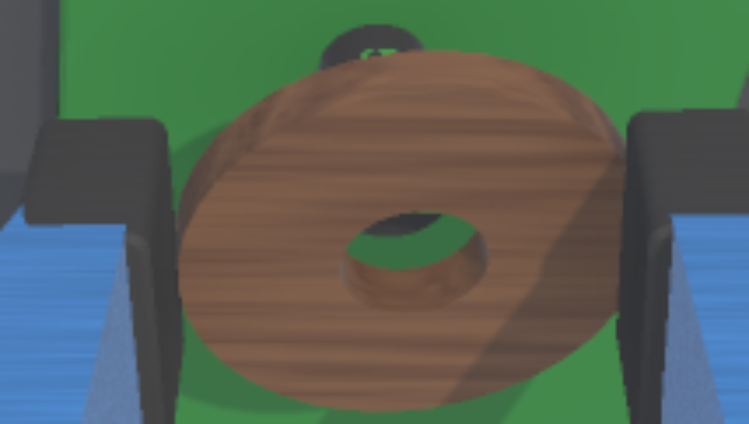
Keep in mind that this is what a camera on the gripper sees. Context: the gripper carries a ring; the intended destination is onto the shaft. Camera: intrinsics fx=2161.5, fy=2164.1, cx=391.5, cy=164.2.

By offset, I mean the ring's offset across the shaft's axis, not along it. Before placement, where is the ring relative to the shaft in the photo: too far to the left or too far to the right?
It's too far to the right.
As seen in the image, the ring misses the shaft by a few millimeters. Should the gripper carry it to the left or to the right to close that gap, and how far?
To the left, 0.7 mm
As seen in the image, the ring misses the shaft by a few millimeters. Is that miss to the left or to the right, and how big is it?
To the right, 0.7 mm
